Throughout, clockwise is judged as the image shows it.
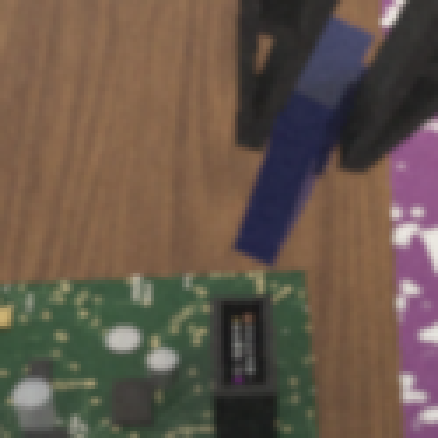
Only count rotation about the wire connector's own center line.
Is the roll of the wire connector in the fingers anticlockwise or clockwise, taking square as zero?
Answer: Clockwise
